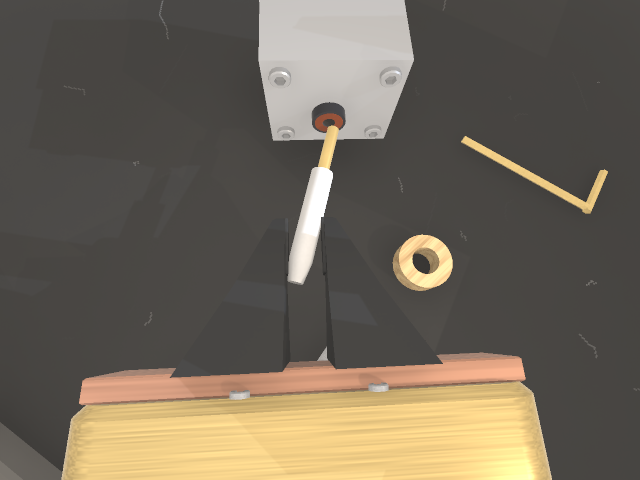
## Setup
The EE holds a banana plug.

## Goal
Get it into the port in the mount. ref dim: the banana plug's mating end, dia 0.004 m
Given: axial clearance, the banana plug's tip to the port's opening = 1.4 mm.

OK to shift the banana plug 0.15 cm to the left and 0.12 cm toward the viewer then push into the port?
Not yet. Tilt the banana plug's rear end 15° to the right, pivoting on its leading end. Then make that move, and push it straight in.
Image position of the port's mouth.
(328, 122)
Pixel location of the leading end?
(333, 128)
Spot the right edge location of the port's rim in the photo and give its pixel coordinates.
(335, 122)
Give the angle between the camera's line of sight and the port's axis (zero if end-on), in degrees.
53
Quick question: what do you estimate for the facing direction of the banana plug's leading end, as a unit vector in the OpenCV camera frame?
[0.22, -0.93, 0.28]
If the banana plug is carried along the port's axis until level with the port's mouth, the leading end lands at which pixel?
(333, 124)
